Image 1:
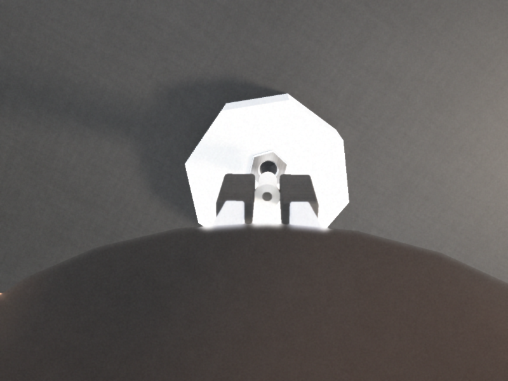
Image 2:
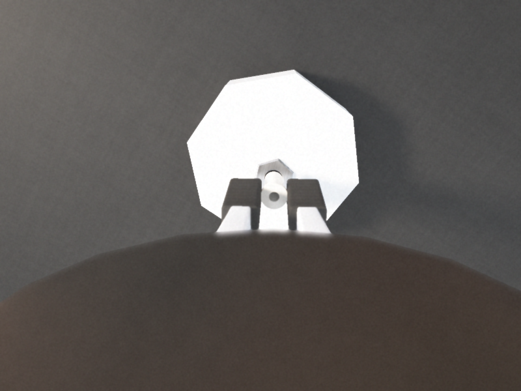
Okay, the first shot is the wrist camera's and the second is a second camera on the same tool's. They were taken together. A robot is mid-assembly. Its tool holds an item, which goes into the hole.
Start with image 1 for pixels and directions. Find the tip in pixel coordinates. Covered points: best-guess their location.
[267, 180]
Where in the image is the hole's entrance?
[268, 169]
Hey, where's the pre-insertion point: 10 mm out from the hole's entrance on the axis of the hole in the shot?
[268, 178]
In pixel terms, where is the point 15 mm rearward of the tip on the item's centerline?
[267, 194]
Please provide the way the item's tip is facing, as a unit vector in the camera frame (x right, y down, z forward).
[0.04, -0.35, 0.94]
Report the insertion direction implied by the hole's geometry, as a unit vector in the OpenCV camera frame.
[0.03, -0.35, 0.94]
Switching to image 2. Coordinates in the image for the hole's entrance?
[273, 179]
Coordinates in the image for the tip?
[273, 180]
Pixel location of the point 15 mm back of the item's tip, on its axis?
[274, 194]
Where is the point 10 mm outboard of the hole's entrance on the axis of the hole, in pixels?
[273, 187]
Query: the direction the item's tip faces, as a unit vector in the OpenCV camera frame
[0.01, -0.35, 0.94]
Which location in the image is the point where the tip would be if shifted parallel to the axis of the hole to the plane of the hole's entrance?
[273, 174]
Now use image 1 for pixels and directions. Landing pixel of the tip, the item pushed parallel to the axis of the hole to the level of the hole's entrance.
[268, 174]
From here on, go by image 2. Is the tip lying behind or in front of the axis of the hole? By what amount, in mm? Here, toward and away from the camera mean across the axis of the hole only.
In front, 2 mm
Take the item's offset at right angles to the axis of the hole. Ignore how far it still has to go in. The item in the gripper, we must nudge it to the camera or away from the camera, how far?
Away from the camera, 2 mm.
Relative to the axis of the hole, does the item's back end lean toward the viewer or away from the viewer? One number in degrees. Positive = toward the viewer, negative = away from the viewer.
0
